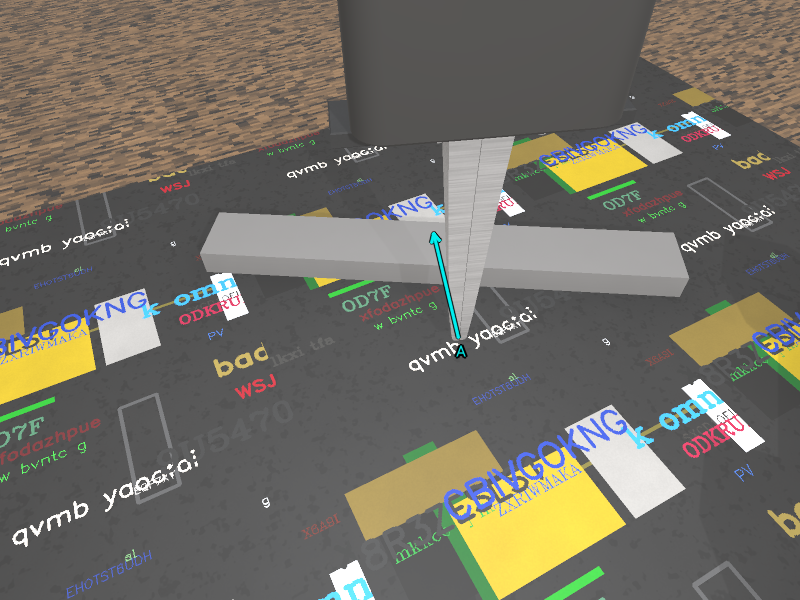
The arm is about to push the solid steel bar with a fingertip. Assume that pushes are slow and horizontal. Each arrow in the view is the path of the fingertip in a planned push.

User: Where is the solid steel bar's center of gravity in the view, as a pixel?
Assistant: [437, 252]
